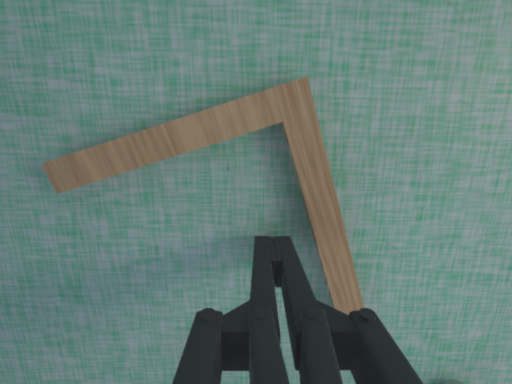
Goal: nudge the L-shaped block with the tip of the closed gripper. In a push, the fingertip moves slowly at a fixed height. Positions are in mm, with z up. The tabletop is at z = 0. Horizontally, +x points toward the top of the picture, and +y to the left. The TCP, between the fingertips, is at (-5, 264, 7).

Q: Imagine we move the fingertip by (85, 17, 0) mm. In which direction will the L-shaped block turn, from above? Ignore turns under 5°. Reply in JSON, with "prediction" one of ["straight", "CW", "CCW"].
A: {"prediction": "straight"}

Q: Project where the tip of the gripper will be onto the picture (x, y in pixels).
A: (235, 59)
